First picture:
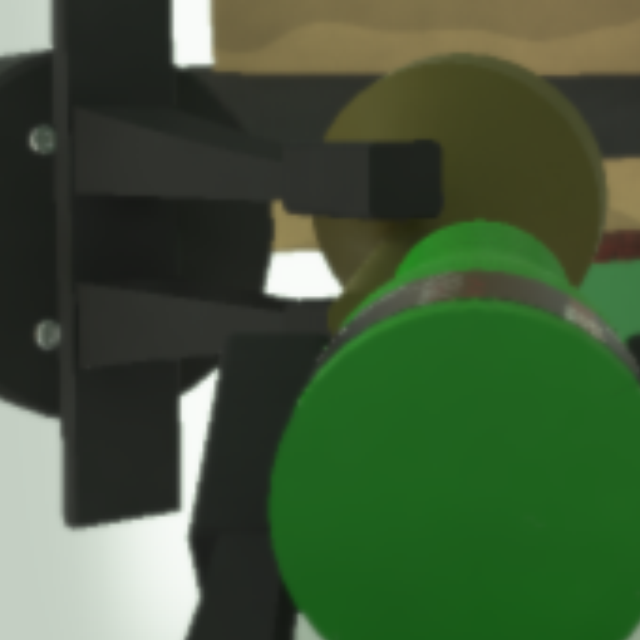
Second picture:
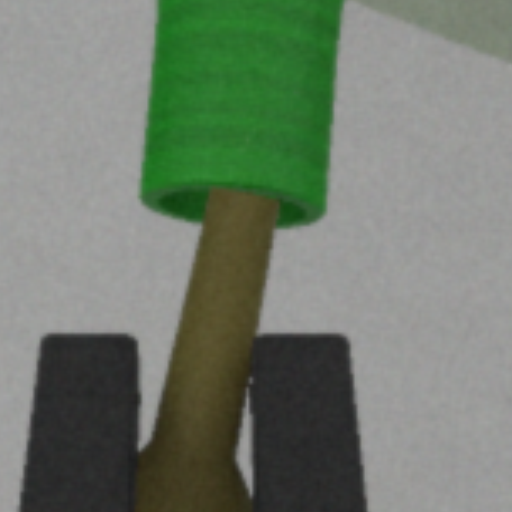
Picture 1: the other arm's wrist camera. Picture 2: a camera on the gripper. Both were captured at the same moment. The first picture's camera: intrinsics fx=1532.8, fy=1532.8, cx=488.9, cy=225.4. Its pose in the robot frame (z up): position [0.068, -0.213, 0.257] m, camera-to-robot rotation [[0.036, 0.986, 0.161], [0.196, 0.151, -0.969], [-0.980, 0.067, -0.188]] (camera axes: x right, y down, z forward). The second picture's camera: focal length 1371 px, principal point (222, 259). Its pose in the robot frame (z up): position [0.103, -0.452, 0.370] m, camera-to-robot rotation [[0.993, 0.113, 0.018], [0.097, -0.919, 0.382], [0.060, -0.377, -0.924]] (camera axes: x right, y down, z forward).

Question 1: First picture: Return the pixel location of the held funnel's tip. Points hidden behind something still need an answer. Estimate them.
(357, 321)
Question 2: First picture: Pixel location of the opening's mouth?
(480, 312)
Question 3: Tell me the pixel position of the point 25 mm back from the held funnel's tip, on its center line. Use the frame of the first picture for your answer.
(407, 263)
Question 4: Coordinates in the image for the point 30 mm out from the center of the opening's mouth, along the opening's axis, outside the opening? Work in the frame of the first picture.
(481, 269)
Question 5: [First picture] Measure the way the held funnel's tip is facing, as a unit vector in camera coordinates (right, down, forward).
[-0.19, 0.25, -0.95]
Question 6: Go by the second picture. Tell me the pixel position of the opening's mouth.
(231, 208)
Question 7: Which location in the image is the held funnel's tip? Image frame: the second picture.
(245, 194)
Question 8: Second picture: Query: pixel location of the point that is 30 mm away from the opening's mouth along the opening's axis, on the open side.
(209, 469)
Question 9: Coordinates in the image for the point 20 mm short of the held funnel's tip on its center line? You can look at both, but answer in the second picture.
(207, 381)
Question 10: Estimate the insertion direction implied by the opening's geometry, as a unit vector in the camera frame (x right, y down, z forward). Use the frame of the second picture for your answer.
[0.09, -0.98, 0.19]
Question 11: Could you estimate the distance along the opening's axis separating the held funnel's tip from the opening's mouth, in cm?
0.2
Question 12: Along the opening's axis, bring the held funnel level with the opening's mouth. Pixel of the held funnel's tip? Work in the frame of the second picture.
(246, 178)
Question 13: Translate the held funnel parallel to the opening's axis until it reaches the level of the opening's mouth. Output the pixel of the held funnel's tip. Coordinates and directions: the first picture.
(355, 324)
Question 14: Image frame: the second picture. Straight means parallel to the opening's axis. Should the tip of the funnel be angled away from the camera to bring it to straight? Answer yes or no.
yes
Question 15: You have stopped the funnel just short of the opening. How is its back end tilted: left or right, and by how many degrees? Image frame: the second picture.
Left, 7°
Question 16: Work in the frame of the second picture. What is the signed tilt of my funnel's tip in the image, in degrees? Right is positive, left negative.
7°
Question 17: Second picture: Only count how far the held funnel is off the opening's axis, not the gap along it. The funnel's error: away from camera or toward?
Toward the camera.
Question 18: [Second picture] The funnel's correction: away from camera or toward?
Away from the camera.
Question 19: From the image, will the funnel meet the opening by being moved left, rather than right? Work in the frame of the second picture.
Yes
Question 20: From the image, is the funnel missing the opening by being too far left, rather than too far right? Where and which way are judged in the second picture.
No
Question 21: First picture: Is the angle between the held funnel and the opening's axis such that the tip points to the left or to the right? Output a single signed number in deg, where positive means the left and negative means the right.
11
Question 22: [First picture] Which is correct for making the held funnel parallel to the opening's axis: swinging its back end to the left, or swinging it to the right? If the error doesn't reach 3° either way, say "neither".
Left
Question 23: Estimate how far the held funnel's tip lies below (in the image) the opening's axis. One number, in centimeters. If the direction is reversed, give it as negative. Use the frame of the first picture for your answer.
0.1
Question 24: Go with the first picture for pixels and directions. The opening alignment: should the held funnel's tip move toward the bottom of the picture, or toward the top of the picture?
Up
